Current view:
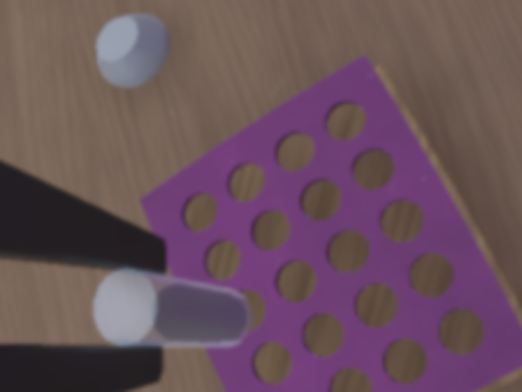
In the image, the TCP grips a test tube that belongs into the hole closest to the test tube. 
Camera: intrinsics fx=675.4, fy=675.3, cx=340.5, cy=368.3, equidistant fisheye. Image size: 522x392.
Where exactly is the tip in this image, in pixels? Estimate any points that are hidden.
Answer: (227, 318)
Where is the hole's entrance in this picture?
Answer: (322, 334)
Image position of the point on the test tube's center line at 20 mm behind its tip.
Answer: (189, 313)
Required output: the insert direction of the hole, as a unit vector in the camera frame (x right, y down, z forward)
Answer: [0.27, -0.02, 0.96]
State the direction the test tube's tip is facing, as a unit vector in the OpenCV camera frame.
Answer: [0.27, -0.02, 0.96]
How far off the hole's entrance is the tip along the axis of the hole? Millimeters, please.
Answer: Can't tell exactly at this size: about 73 to 99 mm. A closer look would settle it.
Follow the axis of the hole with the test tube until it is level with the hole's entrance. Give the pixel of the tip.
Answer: (323, 329)
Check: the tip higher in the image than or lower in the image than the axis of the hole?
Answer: Higher
